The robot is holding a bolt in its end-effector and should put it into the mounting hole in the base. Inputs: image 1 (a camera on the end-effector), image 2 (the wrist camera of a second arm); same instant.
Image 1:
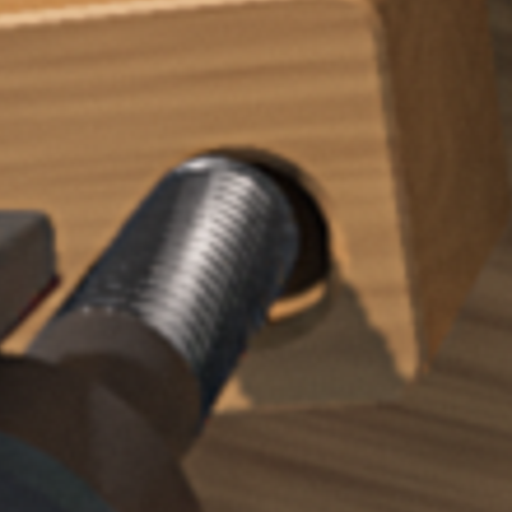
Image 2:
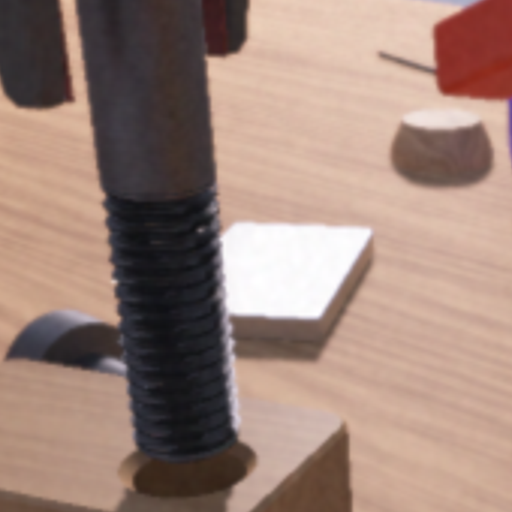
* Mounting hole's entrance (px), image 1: (244, 249)
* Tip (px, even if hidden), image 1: (220, 235)
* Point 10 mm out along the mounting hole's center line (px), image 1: (217, 281)
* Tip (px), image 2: (187, 439)
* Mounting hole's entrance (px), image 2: (188, 464)
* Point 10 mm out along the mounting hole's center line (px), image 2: (181, 404)
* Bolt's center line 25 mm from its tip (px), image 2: (170, 285)
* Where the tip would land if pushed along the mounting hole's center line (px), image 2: (189, 456)
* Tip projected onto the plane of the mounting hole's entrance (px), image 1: (228, 226)
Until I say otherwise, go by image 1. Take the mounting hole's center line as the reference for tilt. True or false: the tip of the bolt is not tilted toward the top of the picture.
False
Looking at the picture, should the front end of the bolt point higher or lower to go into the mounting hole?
lower
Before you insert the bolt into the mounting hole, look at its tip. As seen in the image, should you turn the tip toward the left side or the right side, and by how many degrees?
The right side, 2 degrees
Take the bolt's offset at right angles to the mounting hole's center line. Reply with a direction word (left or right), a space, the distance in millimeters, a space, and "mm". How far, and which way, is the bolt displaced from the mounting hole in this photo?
left 1.5 mm
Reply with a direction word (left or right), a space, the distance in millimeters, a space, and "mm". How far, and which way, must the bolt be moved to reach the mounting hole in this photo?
right 1.5 mm
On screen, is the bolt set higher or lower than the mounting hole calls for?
higher
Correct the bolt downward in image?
Yes
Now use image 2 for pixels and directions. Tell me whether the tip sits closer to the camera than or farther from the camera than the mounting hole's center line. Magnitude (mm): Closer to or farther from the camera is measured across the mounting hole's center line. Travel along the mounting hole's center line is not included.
2.7 mm farther
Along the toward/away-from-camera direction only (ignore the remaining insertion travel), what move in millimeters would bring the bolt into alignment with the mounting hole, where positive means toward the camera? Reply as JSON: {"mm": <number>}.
{"mm": 2.7}
